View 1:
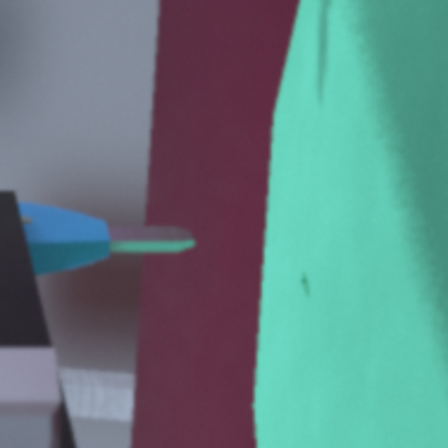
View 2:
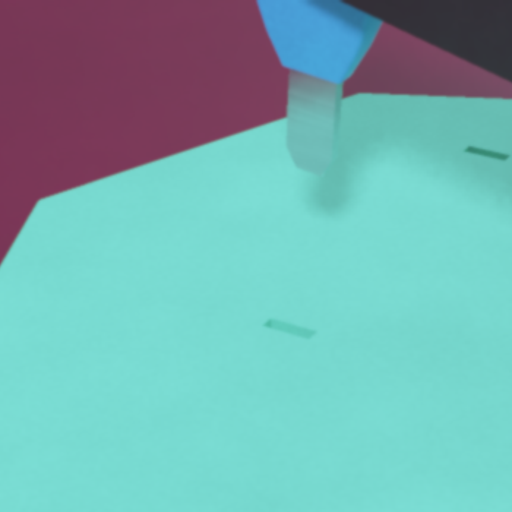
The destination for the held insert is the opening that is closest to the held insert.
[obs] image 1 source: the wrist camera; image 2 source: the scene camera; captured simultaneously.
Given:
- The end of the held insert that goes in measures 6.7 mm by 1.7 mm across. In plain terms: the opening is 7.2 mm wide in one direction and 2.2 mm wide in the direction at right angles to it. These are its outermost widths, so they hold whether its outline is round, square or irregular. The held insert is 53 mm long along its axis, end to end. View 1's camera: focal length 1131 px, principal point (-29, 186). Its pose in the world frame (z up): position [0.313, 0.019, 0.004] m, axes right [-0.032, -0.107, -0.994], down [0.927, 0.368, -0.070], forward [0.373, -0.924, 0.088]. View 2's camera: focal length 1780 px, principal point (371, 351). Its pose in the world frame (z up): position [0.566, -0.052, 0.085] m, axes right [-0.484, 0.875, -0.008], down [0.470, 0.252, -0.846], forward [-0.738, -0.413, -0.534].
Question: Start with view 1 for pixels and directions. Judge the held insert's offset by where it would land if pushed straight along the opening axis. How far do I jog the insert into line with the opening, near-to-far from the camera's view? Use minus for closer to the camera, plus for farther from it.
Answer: +3 mm
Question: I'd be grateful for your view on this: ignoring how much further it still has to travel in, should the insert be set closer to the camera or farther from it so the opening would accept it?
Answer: farther
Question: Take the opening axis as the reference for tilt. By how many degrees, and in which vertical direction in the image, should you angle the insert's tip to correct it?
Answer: 4.3° down
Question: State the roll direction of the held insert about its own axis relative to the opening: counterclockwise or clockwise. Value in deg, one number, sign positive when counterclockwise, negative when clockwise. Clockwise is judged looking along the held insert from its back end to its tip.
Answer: 0.3
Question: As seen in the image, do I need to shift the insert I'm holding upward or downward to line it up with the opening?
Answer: downward
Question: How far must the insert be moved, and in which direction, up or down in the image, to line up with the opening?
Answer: 7 mm down
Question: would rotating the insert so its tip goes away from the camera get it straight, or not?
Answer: no
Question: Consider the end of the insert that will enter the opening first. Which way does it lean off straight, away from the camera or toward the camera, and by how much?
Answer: Away from the camera, 4.8°
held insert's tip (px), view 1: (192, 238)
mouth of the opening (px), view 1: (305, 285)
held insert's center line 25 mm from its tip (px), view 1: (44, 238)
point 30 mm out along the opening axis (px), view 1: (128, 271)
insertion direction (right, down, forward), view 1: [0.99, 0.07, -0.09]
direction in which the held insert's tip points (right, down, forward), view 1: [1.00, 0.00, 0.00]
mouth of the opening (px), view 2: (289, 328)
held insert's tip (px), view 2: (310, 170)
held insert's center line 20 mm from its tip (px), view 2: (318, 28)
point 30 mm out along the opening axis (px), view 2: (281, 118)
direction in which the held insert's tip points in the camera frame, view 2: [-0.07, 0.80, 0.60]
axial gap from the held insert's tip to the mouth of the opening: 20 mm
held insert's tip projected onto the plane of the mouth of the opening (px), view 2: (314, 303)
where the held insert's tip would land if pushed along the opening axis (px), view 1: (311, 247)
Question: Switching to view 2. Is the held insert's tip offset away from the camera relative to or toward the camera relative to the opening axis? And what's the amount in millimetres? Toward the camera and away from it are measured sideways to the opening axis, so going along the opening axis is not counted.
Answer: away, 6 mm
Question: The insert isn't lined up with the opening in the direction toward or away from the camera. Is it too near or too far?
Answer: Too far
